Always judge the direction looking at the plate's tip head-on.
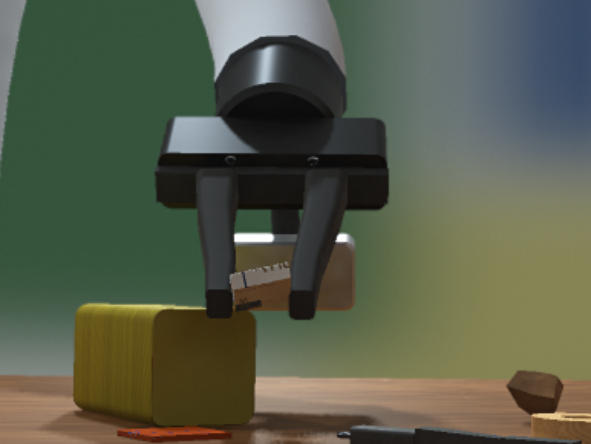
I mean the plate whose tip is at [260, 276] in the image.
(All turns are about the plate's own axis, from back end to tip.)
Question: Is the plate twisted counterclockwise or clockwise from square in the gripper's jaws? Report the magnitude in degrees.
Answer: 13° counterclockwise

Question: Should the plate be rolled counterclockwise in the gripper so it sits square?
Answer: no
